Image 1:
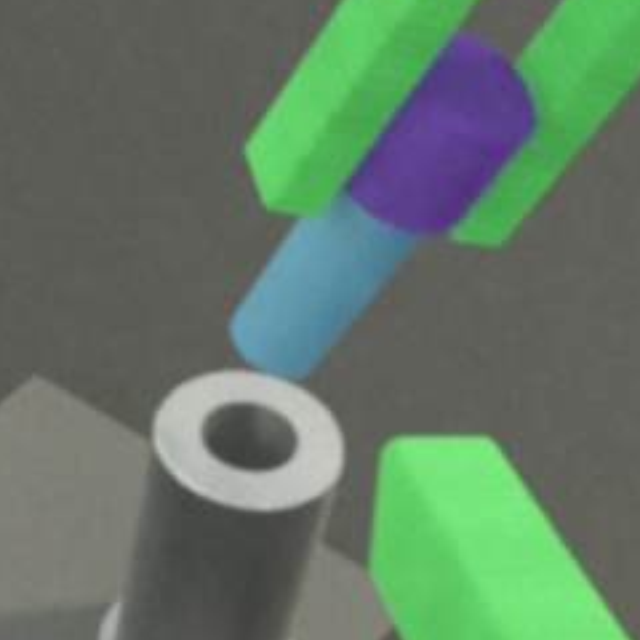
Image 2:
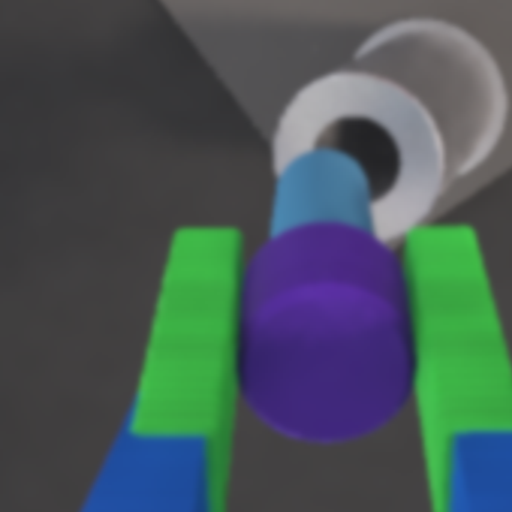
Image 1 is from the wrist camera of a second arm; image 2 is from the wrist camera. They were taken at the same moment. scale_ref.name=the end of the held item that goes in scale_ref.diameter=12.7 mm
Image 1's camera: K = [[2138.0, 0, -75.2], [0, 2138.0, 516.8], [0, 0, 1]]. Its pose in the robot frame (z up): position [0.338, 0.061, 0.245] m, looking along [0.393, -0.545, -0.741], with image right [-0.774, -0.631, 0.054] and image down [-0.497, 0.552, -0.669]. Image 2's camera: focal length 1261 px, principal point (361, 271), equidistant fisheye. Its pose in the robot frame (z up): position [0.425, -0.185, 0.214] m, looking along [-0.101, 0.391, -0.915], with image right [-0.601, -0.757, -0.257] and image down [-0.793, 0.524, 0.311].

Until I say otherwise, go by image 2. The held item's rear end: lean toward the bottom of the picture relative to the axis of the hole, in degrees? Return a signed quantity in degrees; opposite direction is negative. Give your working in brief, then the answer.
Leading end at (322, 191)
30 mm back along its center line: (324, 298)
If it were straight, that would be at (242, 263)
The difference has a component of 33.2 px toward the bottom of the picture
At about 8.86 px/mm, that's 33.2 / 8.86 = 3.7 mm
Its rear end leans asin(3.7 / 30) = 7° that way, so its leading end points toward the top of the picture
So: 7
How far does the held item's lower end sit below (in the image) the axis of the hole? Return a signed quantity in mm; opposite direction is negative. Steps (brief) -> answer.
Leading end at (322, 191), hole at (356, 160)
Gap along the axis ≈ 16.8 mm
Pushed straight in, it lands at (356, 161)
Its miss has a component of 0.7 px toward the bottom of the picture
Scale that way ≈ 6.9 px/mm
Offset = 0.7 / 6.9 = 0.1 mm
So: 0.1
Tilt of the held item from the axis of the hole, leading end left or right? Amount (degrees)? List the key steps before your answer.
Leading end at (322, 191)
30 mm back along its center line: (324, 298)
If it were straight, that would be at (242, 263)
The difference has a component of 77.8 px right
At about 8.94 px/mm, that's 77.8 / 8.94 = 8.7 mm
Its rear end leans asin(8.7 / 30) = 17° that way, so its leading end points left
So: 17° left
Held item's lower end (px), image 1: (272, 342)
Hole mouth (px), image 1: (249, 436)
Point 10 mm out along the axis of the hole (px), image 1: (262, 381)
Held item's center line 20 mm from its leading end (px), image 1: (354, 234)
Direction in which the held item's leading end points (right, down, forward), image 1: [-0.36, 0.58, 0.73]
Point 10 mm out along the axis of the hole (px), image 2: (336, 177)
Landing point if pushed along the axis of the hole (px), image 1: (250, 436)
